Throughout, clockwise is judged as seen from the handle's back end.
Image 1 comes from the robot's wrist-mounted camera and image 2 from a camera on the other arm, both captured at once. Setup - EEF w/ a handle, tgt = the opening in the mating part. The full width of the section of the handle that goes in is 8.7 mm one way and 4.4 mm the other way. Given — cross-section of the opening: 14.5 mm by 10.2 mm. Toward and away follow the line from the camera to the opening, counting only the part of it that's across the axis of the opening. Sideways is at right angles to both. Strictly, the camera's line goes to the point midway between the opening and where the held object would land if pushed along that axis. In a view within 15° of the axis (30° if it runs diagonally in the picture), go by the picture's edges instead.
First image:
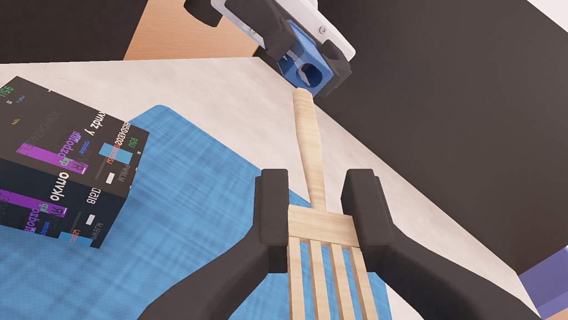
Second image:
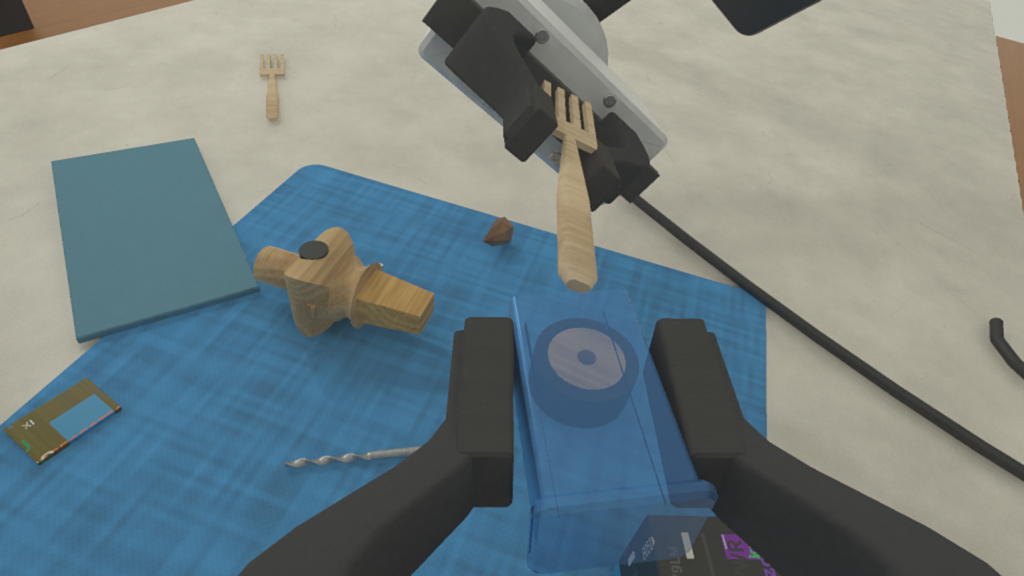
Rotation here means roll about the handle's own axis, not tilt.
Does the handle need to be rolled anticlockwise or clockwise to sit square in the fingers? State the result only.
anticlockwise

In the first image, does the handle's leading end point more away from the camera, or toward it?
away
